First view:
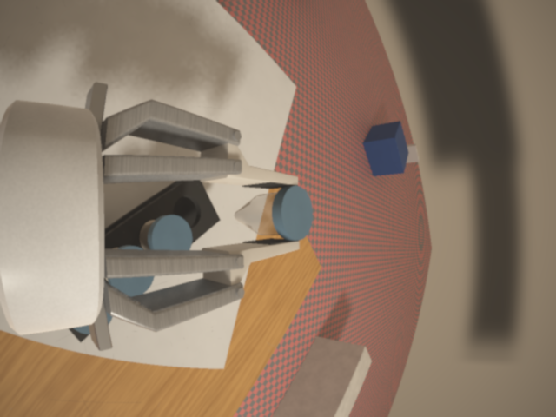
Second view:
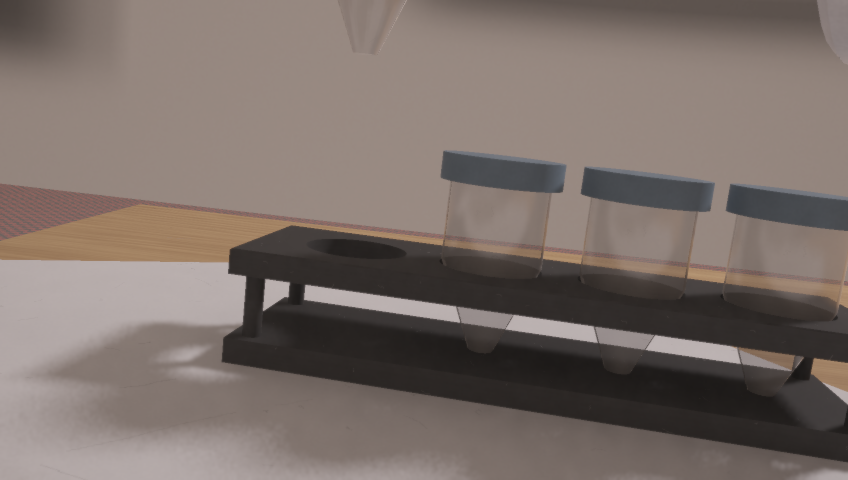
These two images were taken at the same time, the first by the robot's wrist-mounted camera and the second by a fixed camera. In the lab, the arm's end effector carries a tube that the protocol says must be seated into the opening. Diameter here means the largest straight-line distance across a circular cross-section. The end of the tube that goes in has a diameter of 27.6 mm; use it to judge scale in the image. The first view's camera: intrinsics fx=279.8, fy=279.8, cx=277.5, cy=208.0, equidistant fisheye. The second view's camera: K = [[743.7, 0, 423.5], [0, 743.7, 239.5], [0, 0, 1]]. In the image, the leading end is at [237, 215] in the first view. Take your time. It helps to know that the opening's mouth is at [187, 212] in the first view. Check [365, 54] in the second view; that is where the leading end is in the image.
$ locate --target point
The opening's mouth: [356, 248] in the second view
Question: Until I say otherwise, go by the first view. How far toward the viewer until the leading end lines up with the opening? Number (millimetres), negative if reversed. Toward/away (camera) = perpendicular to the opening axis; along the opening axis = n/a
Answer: 9

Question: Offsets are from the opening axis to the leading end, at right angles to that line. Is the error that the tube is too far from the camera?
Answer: Yes

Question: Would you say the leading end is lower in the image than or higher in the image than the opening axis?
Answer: lower

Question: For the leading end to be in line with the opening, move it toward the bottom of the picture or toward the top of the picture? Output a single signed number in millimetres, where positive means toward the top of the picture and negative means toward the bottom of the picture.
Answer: 5

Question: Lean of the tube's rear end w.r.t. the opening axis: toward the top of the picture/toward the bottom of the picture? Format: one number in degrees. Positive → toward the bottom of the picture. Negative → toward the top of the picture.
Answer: 0.0
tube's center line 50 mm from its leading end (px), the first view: [293, 213]
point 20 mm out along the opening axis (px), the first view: [200, 211]
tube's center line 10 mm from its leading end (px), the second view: [368, 17]
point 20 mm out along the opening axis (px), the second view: [363, 177]
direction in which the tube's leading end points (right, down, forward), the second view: [-0.11, 0.98, 0.16]
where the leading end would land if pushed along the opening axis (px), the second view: [347, 241]
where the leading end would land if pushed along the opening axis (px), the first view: [196, 217]
